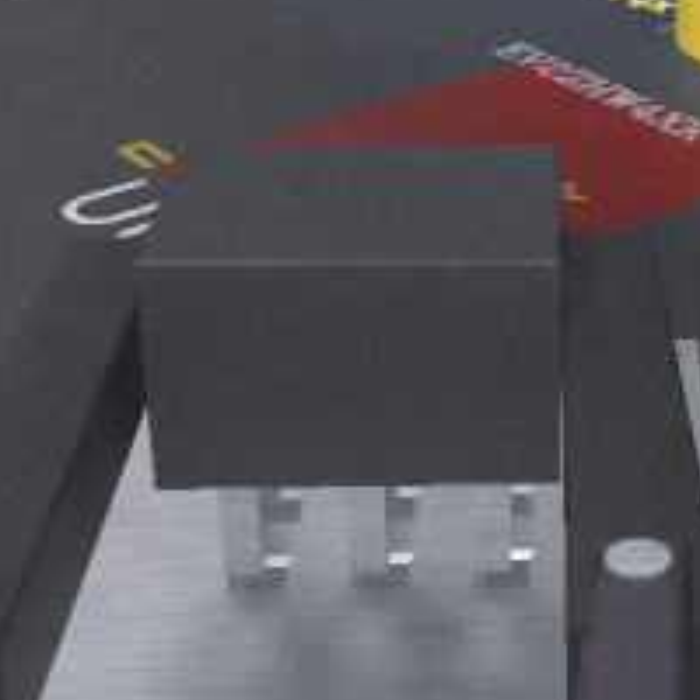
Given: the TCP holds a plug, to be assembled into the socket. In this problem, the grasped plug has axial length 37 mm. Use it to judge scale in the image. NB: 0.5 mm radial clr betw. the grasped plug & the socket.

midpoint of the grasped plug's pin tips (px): [375, 525]
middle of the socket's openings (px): [387, 536]
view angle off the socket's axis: 56 degrees
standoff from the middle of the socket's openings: 2.4 mm
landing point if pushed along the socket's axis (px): [376, 545]

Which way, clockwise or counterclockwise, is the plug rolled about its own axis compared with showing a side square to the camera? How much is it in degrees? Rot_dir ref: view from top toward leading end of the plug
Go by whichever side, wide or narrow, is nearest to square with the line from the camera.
6 degrees clockwise

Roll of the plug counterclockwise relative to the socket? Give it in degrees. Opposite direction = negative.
0
